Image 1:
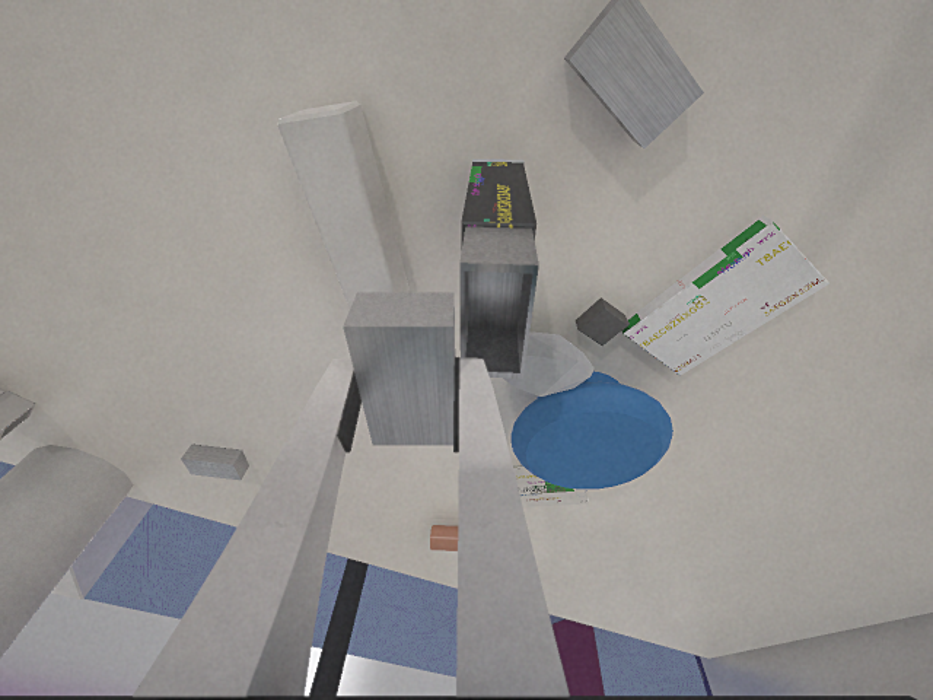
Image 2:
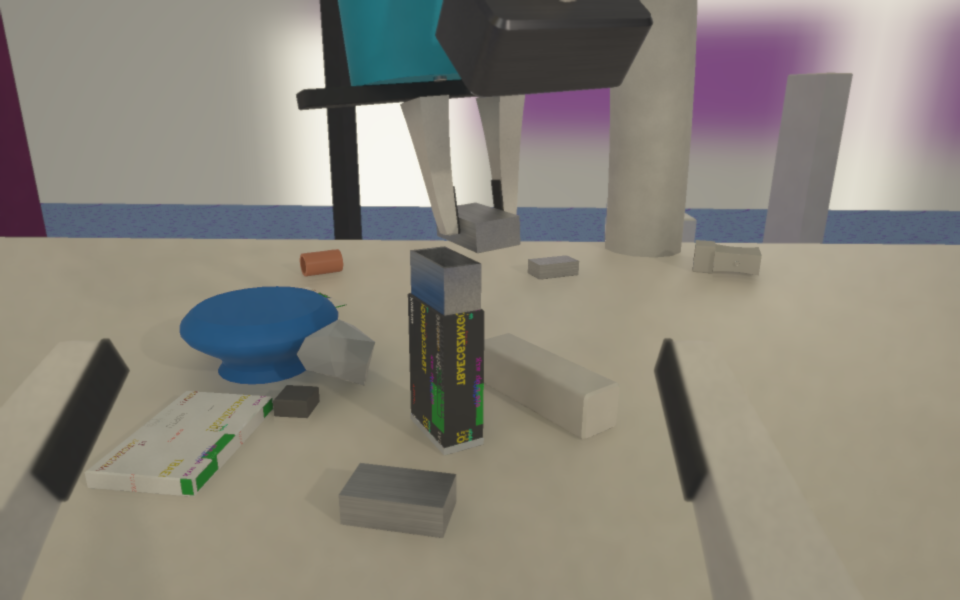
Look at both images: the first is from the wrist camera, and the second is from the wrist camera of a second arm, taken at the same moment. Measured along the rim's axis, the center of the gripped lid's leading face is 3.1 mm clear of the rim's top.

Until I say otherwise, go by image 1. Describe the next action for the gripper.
Swing the gripped lid's back end 4° left, pivoting on its leading end. Move the gripped lid 0.0178 m right and 0.0096 m towards the camera. Then guide it straight on.

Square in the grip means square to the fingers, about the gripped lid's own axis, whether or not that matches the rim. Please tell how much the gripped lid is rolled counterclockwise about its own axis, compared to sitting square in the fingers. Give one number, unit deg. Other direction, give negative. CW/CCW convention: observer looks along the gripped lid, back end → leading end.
0
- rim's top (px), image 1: (494, 327)
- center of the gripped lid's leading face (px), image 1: (413, 356)
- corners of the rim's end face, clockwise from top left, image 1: (459, 262), (539, 265), (523, 378), (460, 375)
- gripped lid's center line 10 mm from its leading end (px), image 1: (408, 387)
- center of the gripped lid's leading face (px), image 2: (477, 240)
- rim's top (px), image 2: (444, 256)
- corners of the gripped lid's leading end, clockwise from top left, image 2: (437, 236), (477, 228), (520, 245), (477, 253)
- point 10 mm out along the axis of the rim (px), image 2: (444, 231)
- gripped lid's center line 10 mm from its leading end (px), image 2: (475, 217)
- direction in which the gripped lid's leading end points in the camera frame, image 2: [0.05, 0.94, 0.34]
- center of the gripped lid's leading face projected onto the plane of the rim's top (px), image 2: (477, 247)
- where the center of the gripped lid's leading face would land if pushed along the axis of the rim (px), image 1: (415, 348)

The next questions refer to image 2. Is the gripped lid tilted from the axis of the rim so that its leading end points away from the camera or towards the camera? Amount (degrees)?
away, 2°
